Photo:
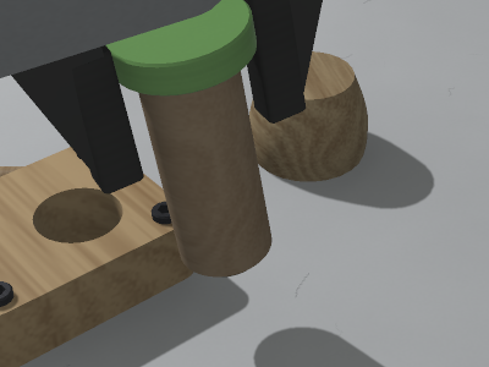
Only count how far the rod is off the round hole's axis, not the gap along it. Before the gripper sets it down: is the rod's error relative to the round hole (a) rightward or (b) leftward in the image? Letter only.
a
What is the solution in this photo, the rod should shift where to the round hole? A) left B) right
A
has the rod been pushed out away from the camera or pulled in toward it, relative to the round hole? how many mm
pulled in toward the camera, 22 mm
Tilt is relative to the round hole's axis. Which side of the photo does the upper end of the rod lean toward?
The left.
